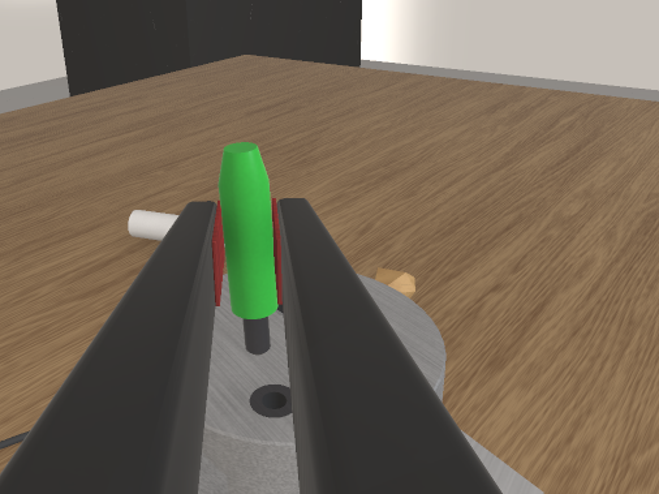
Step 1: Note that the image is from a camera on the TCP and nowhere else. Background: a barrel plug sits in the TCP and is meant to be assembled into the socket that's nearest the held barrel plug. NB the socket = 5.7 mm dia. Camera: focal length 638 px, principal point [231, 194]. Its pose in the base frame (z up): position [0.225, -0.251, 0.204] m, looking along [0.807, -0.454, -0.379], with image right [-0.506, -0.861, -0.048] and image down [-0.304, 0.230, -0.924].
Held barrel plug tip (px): [258, 349]
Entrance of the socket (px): [274, 400]
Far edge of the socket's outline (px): [273, 392]
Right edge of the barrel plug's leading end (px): [267, 349]
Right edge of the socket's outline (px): [286, 400]
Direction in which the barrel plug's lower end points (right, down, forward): [0.09, 0.92, 0.37]
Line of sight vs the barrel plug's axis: 54°
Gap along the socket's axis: 14 mm
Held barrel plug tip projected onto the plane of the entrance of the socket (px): [260, 401]
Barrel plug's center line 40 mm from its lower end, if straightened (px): [251, 177]
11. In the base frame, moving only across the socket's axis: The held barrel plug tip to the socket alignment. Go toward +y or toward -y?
-y
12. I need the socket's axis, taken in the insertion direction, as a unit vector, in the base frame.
[0.00, 0.00, -1.00]
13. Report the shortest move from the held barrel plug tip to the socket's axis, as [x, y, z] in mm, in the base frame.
[-1.5, -2.7, 0.0]
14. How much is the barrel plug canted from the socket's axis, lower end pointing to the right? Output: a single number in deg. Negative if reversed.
+2
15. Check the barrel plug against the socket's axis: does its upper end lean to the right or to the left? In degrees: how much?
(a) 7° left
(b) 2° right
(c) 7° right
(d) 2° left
d
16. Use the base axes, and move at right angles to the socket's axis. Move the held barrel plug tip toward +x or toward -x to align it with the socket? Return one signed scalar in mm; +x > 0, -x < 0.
-2
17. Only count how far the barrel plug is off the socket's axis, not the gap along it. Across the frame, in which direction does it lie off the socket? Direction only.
left
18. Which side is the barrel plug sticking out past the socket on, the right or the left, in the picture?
left
